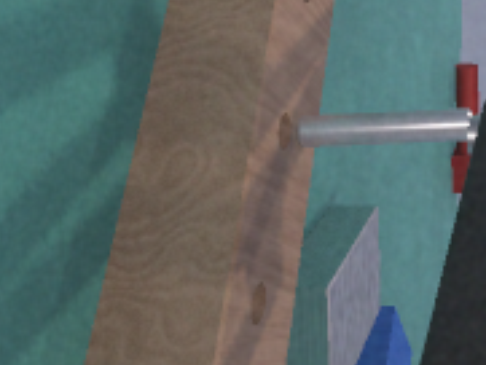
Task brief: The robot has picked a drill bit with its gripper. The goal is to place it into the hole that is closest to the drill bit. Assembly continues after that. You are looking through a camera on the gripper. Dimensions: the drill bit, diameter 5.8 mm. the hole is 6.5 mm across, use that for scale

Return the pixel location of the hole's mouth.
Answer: [284, 131]

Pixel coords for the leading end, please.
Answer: [299, 131]

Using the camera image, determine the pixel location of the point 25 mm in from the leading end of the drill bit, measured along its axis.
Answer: [435, 125]

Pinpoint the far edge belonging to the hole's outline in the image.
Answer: [291, 131]

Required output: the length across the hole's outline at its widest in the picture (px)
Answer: 37 px

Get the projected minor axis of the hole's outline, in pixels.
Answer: 12 px

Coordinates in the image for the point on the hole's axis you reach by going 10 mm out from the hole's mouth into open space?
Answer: [339, 132]

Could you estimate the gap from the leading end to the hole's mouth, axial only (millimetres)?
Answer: 1.4 mm

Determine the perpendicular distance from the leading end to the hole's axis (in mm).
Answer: 3.7 mm

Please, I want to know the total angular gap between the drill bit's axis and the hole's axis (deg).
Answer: 5.9°
